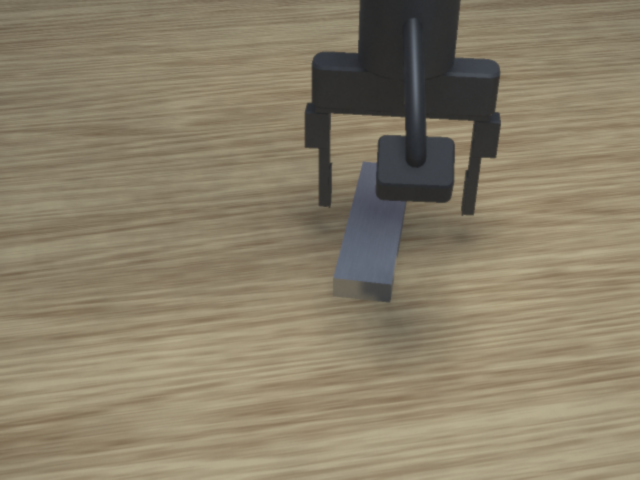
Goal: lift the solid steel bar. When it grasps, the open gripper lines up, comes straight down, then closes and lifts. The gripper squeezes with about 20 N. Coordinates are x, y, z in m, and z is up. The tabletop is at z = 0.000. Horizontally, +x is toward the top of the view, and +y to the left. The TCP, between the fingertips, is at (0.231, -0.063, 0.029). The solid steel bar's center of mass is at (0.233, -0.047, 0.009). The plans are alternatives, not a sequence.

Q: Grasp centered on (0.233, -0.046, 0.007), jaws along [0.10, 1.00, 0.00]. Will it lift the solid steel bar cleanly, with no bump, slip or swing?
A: Yes.

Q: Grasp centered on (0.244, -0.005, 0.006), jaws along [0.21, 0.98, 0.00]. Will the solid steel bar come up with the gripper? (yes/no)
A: no

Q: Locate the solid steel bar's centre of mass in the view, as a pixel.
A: (375, 225)

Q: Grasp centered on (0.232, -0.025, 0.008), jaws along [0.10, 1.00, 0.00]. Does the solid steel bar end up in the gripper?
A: Yes.

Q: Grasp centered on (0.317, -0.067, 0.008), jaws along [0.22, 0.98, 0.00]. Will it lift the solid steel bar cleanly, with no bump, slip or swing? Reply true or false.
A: false

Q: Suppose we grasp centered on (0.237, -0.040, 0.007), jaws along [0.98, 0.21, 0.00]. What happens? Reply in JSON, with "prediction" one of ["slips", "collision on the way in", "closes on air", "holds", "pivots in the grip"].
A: {"prediction": "collision on the way in"}

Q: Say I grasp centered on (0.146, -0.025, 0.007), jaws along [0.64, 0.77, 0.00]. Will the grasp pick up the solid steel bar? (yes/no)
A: no

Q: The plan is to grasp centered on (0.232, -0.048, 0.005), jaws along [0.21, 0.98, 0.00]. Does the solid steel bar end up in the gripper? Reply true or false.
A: true

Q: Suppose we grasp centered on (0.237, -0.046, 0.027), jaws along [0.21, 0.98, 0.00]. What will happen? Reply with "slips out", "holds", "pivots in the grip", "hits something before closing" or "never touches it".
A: never touches it

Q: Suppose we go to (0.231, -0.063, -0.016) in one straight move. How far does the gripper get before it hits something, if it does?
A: About 0.030 m
